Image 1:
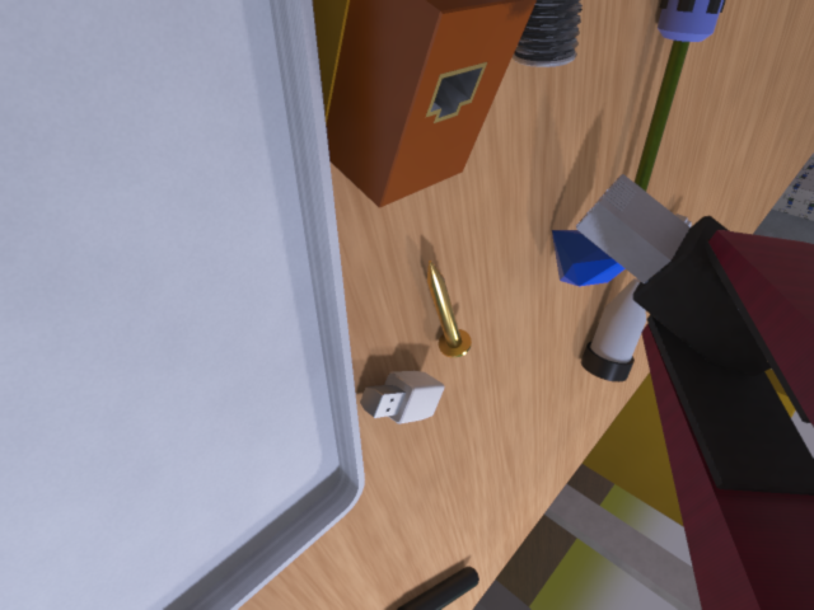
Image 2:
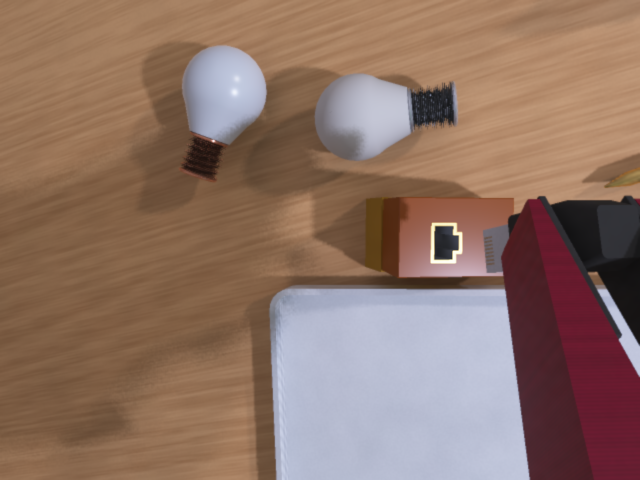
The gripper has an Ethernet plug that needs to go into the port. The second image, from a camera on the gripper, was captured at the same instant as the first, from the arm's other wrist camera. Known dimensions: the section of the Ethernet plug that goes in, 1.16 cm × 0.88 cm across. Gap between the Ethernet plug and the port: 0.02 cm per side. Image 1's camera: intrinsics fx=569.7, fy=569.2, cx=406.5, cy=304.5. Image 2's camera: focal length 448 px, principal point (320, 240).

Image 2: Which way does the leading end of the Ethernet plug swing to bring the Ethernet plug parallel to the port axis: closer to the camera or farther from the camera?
Farther
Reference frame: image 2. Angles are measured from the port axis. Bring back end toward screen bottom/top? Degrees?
Toward screen bottom, 11°
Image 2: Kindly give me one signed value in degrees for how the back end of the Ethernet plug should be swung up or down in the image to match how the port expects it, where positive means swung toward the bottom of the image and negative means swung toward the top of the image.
+11°
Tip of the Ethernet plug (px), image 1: (598, 200)
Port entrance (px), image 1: (456, 89)
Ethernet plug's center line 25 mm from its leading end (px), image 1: (715, 294)
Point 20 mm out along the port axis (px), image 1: (533, 150)
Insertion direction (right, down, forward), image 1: [-0.67, -0.67, 0.32]
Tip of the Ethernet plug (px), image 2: (494, 251)
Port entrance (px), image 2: (443, 243)
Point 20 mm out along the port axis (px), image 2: (470, 247)
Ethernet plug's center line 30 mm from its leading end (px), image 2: (584, 236)
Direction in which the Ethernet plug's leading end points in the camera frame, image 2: [-0.25, 0.12, 0.96]
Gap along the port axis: 35.1 mm
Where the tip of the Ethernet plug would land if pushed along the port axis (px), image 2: (443, 243)
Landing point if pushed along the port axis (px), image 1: (457, 88)
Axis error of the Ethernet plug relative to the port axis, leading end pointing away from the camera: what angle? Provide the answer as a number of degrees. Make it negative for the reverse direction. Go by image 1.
-13
